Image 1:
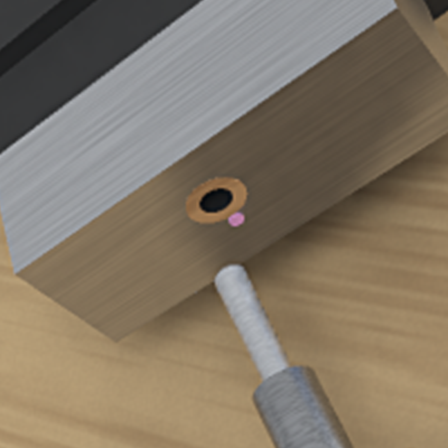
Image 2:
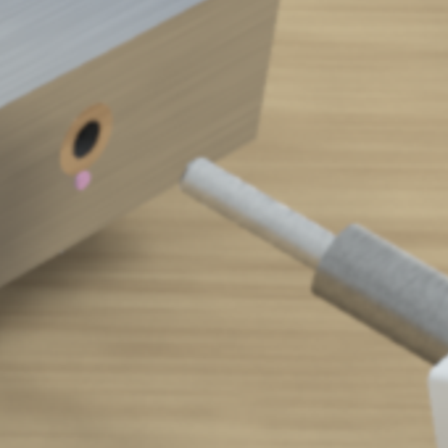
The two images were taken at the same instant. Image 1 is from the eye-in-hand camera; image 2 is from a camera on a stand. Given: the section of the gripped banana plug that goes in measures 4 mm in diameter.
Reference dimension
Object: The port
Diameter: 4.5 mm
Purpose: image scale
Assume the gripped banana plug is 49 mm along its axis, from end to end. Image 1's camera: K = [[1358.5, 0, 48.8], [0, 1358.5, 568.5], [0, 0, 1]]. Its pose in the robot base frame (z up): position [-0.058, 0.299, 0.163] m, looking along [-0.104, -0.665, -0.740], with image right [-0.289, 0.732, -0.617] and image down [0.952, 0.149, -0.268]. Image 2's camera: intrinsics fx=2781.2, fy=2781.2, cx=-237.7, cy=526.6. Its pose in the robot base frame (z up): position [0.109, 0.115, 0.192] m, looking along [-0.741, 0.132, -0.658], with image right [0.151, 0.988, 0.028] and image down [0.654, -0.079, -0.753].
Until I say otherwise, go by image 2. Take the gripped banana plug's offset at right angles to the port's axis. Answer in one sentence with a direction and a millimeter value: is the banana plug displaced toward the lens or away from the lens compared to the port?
It is displaced 2.1 mm toward the lens.

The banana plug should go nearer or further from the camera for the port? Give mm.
Further, 2.1 mm.

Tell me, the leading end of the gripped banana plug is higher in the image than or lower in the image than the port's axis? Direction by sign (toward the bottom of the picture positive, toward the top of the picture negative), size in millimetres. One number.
-2.0

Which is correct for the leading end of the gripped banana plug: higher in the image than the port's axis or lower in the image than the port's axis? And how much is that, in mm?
Higher, 2.0 mm

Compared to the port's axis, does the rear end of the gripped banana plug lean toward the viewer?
No

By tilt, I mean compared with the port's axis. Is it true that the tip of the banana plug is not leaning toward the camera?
No

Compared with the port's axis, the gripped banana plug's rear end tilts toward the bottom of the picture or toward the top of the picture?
Down

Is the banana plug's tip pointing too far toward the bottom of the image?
No
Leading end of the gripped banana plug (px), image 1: (227, 272)
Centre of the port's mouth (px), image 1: (216, 200)
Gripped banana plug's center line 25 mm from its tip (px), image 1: (307, 434)
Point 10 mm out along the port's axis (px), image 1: (234, 258)
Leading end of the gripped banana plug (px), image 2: (188, 172)
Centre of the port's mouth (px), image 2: (86, 139)
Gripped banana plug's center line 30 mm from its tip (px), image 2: (437, 319)
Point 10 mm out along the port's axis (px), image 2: (159, 179)
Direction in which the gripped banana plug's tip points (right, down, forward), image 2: [-0.74, -0.53, 0.41]
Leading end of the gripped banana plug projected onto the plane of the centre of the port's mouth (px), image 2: (86, 116)
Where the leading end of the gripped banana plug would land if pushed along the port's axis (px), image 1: (201, 191)
